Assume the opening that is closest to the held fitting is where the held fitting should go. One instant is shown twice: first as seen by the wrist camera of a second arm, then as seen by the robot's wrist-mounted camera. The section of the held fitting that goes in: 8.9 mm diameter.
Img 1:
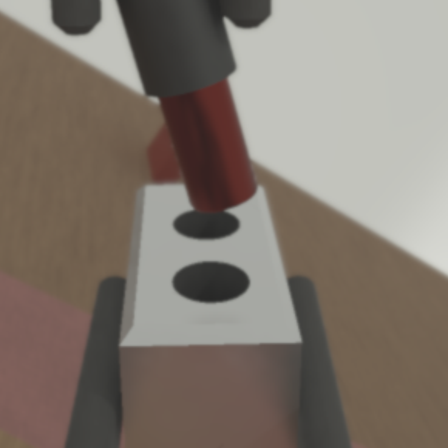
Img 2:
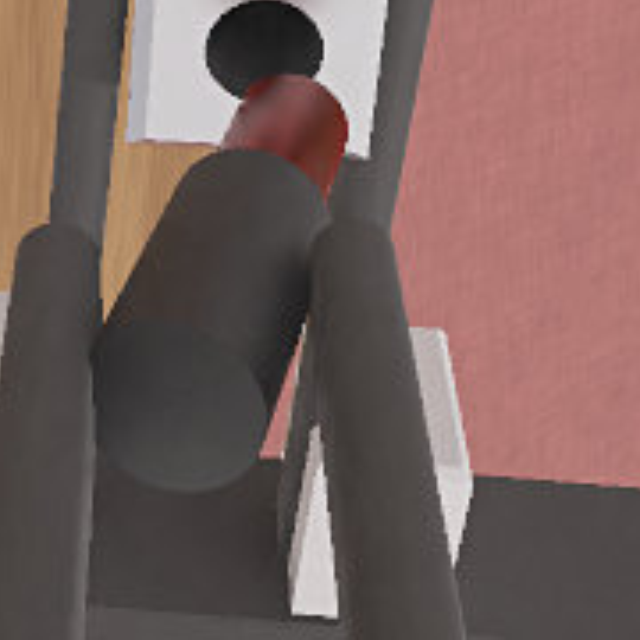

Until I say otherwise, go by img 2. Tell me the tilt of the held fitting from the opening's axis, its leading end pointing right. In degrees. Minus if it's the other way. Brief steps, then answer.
Leading end at (293, 123)
30 mm back along its center line: (200, 338)
If it were straight, that would be at (321, 382)
The difference has a component of 115.7 px left
At about 15.92 px/mm, that's 115.7 / 15.92 = 7.3 mm
Its back end leans asin(7.3 / 30) = 14° that way, so its leading end points right
Answer: 14
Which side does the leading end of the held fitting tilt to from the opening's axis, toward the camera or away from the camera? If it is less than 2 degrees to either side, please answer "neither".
away
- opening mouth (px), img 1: (210, 281)
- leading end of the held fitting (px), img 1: (224, 196)
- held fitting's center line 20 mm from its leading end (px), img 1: (180, 44)
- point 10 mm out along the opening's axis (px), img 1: (210, 211)
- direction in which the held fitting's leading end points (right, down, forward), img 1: [0.27, 0.93, 0.25]
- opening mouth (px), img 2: (264, 51)
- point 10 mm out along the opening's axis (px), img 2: (269, 115)
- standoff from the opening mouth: 11.7 mm
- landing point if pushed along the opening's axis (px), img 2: (285, 47)
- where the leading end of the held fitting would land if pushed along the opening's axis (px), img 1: (224, 278)
